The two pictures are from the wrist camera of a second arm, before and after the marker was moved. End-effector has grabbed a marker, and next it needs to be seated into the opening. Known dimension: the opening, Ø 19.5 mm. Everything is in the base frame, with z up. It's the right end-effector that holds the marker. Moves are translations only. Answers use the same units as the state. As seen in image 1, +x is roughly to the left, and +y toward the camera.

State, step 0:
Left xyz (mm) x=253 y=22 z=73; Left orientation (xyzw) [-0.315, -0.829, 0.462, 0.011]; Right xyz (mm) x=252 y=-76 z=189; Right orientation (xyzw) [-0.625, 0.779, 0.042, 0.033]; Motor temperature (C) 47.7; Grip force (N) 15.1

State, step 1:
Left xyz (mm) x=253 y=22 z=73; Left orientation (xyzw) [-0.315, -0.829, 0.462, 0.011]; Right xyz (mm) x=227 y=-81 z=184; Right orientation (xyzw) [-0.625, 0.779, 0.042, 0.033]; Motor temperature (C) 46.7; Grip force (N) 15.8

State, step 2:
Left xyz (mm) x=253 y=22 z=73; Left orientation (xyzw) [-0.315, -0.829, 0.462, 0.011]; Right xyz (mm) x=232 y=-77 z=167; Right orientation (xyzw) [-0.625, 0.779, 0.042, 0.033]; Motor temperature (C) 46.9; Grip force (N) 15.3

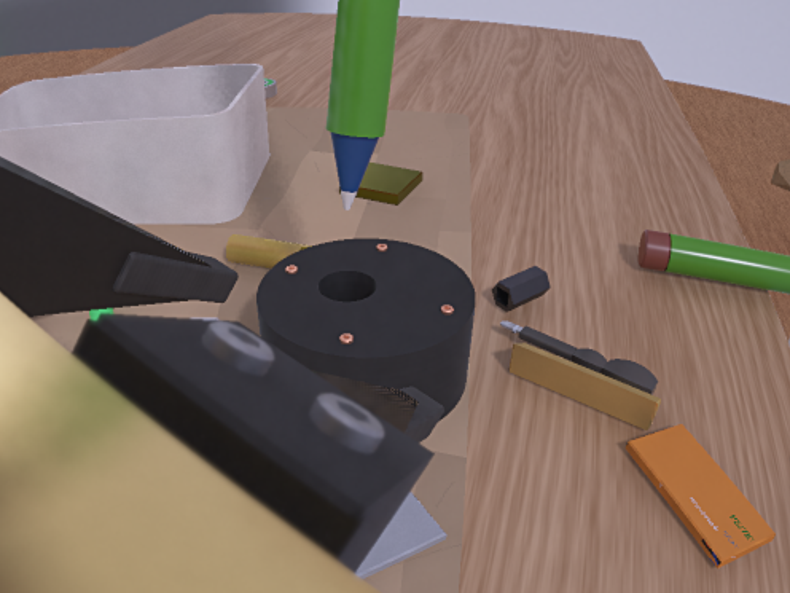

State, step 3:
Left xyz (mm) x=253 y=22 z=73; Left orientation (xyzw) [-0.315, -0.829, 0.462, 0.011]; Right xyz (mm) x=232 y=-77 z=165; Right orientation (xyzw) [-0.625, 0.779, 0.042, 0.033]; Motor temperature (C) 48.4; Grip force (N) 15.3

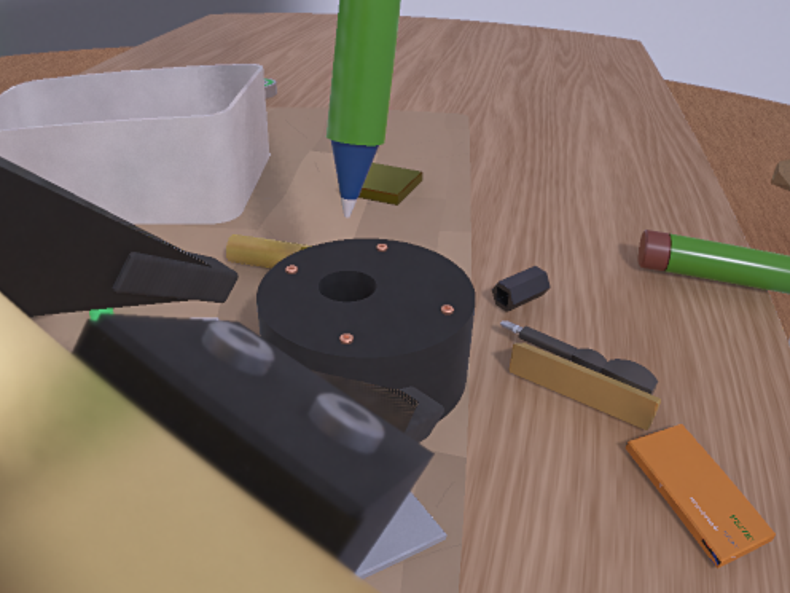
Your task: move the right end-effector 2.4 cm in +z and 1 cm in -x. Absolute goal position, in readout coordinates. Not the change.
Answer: x=222 y=-77 z=189
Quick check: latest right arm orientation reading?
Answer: [-0.625, 0.779, 0.042, 0.033]
